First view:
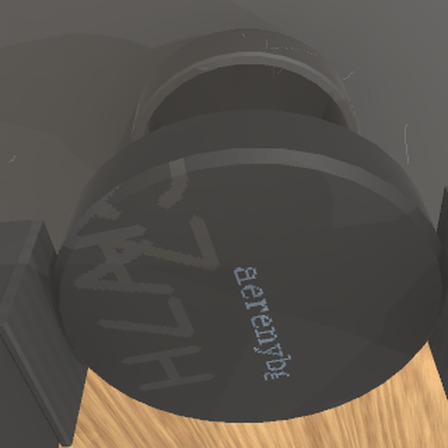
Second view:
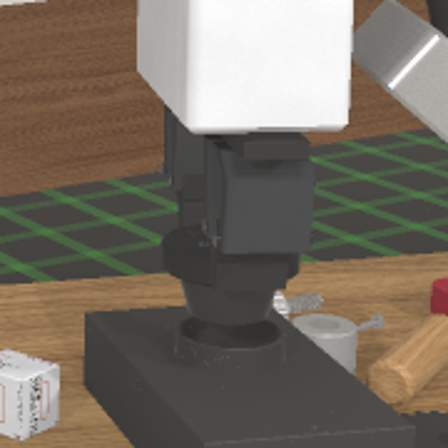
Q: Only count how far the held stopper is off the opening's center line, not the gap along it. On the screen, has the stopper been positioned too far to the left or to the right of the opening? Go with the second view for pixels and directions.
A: It has been positioned too far to the left.
